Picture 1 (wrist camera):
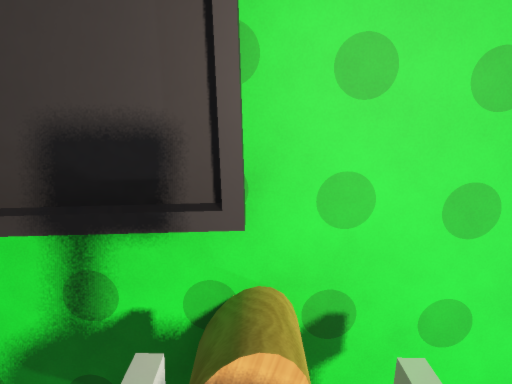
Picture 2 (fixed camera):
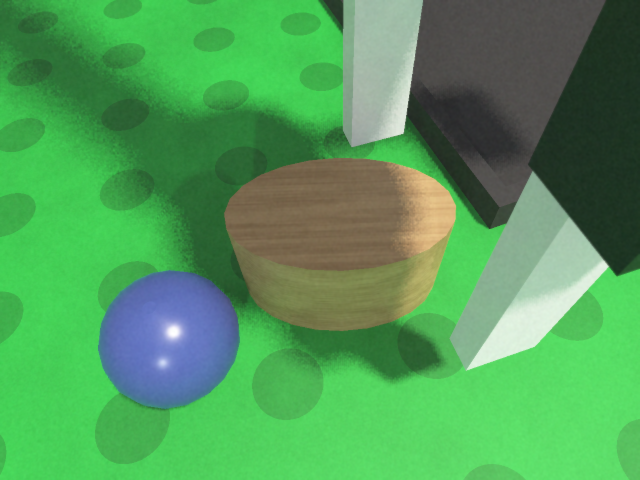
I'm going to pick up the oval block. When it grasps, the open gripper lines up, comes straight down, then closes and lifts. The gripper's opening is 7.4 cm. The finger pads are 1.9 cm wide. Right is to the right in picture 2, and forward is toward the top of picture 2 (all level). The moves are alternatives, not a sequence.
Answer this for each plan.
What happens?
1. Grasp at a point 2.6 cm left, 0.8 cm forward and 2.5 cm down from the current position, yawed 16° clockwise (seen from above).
It's held firmly, and lifts cleanly.
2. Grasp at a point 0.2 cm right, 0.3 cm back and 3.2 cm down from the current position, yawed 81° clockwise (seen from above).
A finger hits the oval block on the way in.
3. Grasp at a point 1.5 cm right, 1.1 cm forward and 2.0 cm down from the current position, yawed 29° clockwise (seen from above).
It slips out as the fingers close.
